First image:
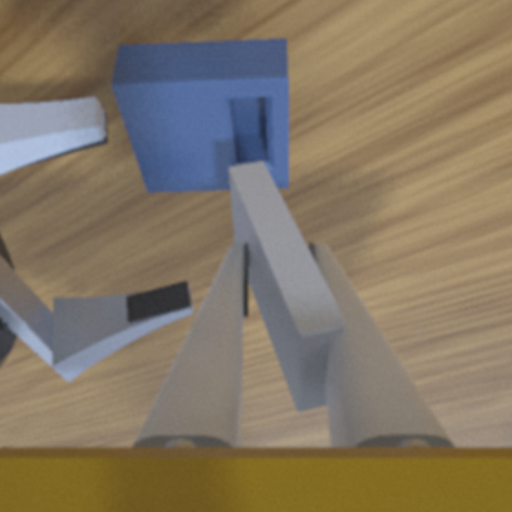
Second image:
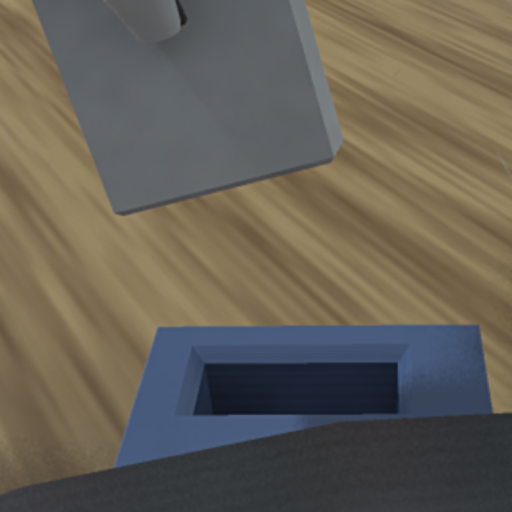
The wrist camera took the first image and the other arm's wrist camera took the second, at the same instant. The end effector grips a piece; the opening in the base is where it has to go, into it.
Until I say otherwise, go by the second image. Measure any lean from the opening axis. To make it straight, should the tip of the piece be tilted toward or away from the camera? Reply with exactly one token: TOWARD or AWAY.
AWAY

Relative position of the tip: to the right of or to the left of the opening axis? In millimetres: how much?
left, 6.0 mm

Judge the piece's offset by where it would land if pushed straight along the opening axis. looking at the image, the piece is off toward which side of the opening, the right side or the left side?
the left side

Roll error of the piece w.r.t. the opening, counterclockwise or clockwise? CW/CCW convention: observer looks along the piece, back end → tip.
clockwise

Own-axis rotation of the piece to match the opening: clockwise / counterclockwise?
counterclockwise
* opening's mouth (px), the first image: (249, 136)
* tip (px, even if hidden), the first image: (247, 203)
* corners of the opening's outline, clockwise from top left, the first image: (228, 102), (265, 101), (268, 166), (236, 167)
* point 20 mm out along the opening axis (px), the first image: (249, 182)
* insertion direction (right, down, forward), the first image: [0.00, -0.85, 0.52]
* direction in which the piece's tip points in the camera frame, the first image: [-0.26, -0.65, 0.71]
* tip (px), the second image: (232, 181)
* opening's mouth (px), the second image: (297, 378)
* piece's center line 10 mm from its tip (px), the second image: (206, 103)
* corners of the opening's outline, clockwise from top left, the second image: (202, 353), (398, 352), (399, 404), (190, 405)
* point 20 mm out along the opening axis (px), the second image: (288, 266)
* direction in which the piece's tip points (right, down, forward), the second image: [0.26, 0.90, 0.35]
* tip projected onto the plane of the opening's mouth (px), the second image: (256, 378)
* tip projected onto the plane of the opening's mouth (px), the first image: (248, 123)
